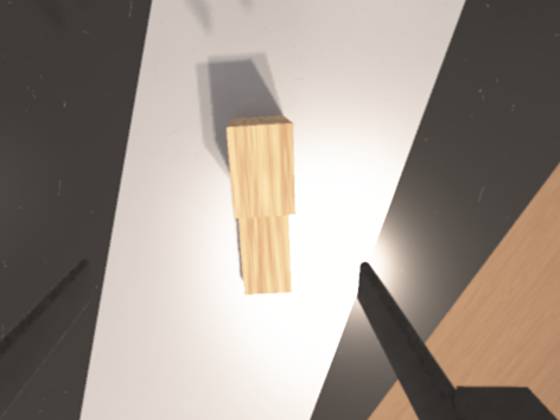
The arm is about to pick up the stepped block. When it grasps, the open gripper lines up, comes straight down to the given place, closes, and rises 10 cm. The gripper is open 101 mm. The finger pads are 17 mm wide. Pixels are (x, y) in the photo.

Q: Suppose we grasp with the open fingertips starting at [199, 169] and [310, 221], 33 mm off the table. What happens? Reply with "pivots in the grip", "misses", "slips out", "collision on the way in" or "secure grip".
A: slips out
